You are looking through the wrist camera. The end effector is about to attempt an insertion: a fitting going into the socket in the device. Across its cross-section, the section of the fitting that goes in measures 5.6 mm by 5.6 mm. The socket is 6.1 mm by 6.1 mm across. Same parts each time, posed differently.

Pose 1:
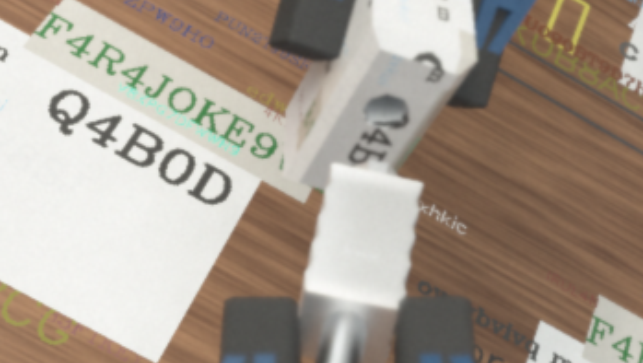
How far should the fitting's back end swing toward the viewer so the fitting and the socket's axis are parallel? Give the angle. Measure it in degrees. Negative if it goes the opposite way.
-5

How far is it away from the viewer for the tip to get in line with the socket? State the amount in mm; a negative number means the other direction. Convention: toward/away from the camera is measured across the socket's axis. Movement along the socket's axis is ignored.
3.2

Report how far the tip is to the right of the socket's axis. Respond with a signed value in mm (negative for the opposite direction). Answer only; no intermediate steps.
-1.6

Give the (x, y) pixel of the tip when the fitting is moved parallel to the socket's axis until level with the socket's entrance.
(373, 95)

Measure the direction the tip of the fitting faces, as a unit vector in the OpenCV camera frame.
[0.16, -0.76, 0.63]

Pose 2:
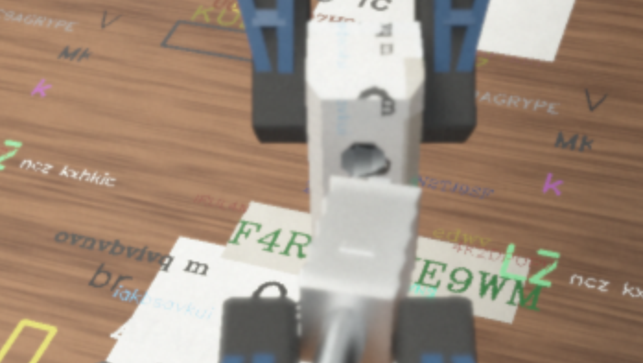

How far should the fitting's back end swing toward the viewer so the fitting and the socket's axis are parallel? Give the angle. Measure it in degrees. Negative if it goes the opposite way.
-1

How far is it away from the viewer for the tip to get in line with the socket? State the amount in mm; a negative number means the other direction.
0.8

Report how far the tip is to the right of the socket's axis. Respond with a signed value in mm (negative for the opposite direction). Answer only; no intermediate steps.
2.3

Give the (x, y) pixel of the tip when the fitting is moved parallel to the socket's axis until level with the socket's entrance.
(380, 155)

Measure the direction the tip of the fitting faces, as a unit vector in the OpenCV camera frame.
[0.19, -0.68, 0.71]

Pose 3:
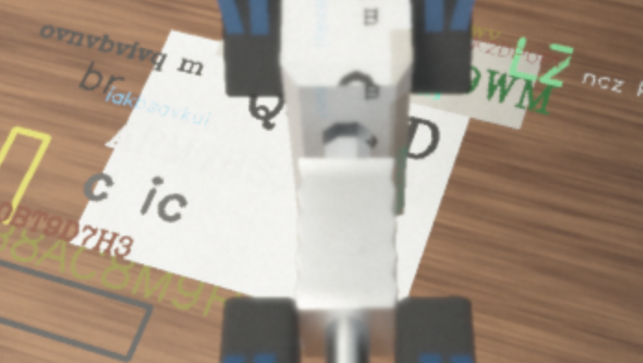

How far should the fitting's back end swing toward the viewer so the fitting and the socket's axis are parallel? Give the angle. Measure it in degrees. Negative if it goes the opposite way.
0

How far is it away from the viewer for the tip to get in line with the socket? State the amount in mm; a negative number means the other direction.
0.0

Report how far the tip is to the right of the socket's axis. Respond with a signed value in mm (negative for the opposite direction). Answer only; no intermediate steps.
0.1

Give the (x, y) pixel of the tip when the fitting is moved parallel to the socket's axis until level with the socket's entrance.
(347, 137)

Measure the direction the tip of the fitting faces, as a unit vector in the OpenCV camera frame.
[0.00, -0.88, 0.48]

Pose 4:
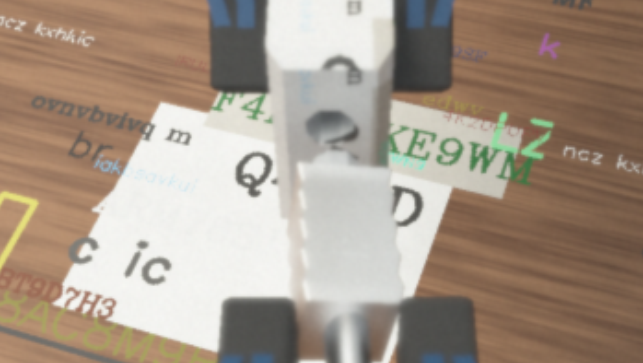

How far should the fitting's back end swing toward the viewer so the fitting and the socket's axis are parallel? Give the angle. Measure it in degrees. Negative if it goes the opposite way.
0

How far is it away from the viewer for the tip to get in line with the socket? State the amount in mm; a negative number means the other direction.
-2.1

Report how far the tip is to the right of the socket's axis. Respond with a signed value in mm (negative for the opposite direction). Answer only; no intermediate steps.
0.7

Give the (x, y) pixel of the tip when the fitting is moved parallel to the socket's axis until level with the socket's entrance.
(335, 139)

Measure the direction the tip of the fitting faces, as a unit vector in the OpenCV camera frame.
[-0.06, -0.82, 0.58]

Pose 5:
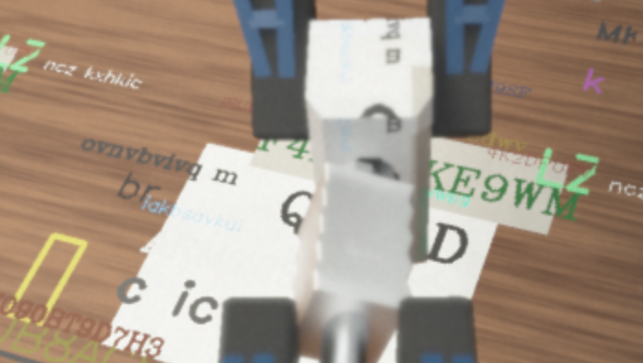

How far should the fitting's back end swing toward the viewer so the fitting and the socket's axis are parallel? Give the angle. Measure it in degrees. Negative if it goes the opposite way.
-3

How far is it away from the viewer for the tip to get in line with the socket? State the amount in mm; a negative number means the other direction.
-0.1

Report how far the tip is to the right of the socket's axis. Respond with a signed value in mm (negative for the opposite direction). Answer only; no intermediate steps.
-1.7

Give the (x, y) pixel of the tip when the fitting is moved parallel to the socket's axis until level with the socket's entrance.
(357, 175)

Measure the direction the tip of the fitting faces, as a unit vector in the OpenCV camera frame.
[0.06, -0.76, 0.65]

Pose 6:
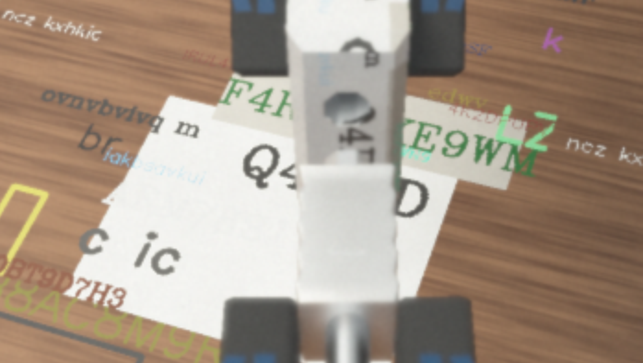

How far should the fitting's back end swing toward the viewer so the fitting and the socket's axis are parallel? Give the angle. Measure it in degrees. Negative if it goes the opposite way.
0

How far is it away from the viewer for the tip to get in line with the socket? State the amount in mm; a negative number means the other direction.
0.0

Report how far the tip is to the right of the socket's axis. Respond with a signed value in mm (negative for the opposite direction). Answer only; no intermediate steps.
0.0

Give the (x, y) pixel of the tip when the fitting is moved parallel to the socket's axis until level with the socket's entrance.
(347, 109)

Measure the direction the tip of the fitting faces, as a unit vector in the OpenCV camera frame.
[0.00, -0.82, 0.58]

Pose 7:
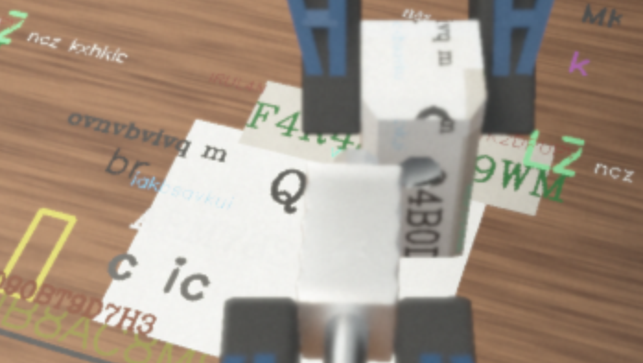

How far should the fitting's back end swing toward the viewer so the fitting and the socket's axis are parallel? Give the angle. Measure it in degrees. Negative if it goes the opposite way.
1

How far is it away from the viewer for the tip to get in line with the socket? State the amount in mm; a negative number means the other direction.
5.8

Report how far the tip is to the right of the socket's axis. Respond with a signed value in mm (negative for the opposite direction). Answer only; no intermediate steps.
-8.0

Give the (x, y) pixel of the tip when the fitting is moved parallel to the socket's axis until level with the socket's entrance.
(356, 145)

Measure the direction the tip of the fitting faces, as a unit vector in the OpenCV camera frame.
[0.05, -0.82, 0.56]

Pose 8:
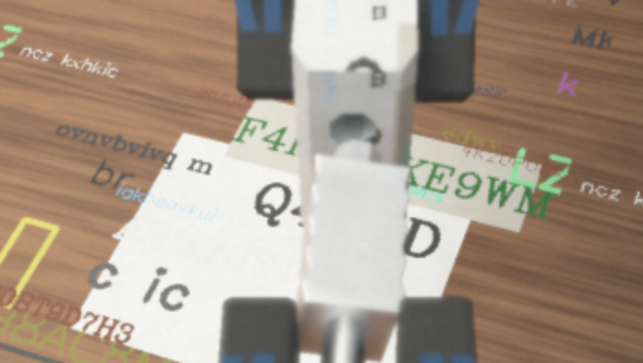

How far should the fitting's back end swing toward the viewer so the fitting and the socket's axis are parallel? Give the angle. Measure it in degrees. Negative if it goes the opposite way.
7

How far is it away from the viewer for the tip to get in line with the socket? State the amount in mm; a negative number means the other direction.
1.5

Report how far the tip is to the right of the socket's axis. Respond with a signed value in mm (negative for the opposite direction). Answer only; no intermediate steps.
0.8

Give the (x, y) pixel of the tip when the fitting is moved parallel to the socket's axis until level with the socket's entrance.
(358, 122)

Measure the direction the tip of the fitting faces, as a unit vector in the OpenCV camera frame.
[0.06, -0.86, 0.51]
